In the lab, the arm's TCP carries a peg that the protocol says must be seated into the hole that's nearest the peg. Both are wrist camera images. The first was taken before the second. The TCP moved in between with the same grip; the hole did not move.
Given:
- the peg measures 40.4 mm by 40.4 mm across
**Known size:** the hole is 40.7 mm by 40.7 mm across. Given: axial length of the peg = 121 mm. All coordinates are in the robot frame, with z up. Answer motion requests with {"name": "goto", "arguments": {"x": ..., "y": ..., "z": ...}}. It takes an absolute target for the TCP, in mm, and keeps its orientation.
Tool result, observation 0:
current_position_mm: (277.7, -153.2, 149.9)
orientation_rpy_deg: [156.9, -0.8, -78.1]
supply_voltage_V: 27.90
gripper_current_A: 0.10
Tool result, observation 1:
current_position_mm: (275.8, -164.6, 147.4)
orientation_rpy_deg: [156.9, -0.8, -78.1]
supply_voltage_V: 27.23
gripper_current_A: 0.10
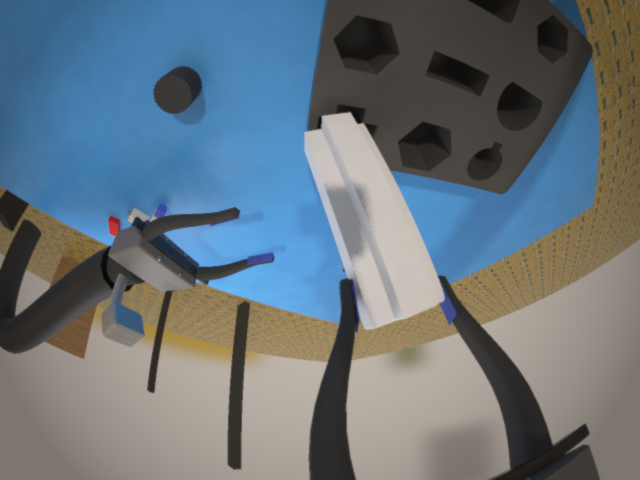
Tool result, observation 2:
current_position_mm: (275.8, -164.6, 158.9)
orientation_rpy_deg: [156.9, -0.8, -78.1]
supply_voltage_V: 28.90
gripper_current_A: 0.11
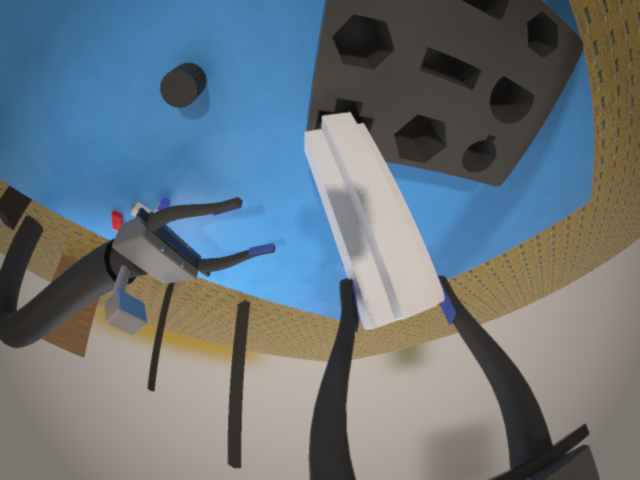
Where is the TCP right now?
(275.8, -164.6, 158.9)
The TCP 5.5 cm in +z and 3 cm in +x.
{"name": "goto", "arguments": {"x": 305.8, "y": -164.6, "z": 213.9}}
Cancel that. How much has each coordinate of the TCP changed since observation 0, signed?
(-1.9, -11.4, 9.0)
